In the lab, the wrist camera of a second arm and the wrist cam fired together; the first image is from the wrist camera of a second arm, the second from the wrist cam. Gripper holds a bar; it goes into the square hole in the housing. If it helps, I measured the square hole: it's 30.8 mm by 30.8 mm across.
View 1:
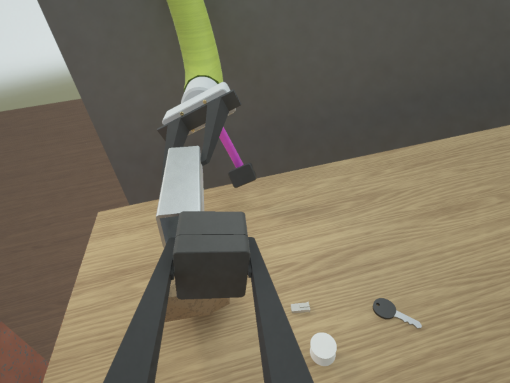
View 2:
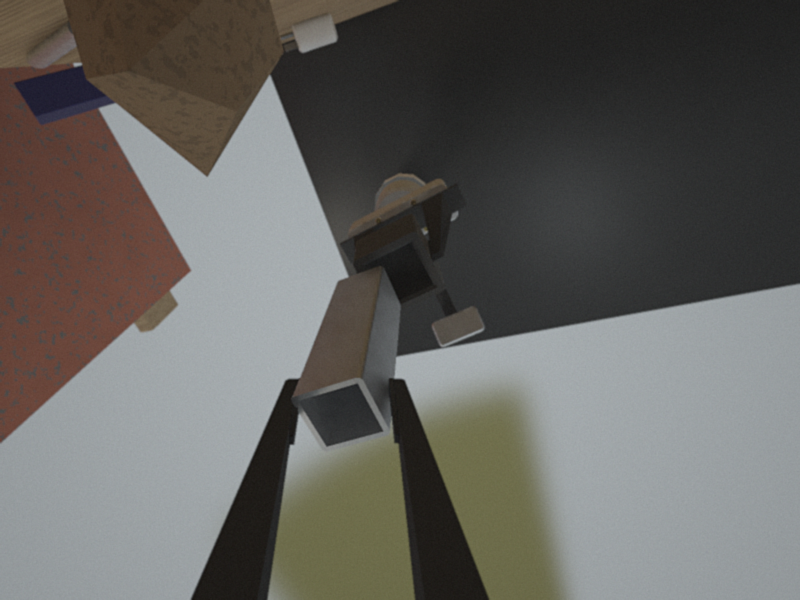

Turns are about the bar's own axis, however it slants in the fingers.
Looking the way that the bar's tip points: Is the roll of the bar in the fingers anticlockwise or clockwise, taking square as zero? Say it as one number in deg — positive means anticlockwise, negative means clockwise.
+26
